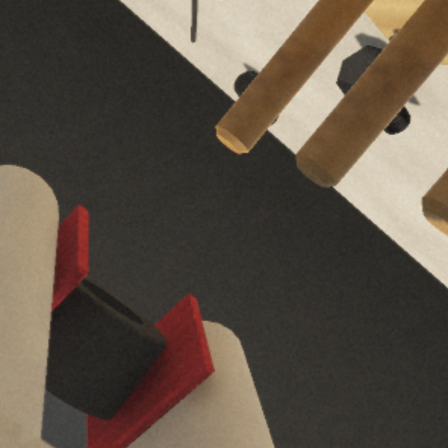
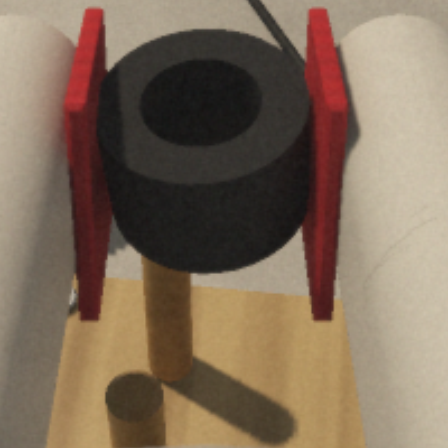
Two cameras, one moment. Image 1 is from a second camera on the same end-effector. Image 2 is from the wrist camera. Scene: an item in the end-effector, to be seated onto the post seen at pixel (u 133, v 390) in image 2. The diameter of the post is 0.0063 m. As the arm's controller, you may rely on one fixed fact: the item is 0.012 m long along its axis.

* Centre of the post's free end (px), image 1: [310, 175]
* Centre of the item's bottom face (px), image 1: [111, 301]
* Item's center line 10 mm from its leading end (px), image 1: [67, 362]
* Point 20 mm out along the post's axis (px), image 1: [205, 300]
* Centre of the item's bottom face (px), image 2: [210, 194]
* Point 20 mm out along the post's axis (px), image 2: [124, 282]
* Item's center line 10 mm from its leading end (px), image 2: [202, 119]
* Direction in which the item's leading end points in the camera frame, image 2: [0.07, 0.69, 0.72]
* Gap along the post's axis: 28 mm
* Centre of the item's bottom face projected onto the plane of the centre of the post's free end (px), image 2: [210, 356]
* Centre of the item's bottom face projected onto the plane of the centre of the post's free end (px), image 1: [252, 130]
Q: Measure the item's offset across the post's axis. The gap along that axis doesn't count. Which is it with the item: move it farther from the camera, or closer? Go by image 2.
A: Move it closer to the camera, 4 mm.
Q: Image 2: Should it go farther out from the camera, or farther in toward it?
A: Farther in toward the camera, 4 mm.
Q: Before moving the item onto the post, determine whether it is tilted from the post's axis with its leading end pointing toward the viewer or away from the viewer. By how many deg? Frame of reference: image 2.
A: 0°
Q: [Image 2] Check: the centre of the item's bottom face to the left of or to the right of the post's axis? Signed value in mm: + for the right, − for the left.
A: 8
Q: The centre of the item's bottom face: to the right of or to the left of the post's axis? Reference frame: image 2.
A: Right
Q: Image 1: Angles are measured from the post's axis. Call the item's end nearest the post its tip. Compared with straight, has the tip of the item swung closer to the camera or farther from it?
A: closer
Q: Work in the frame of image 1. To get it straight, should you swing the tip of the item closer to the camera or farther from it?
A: farther
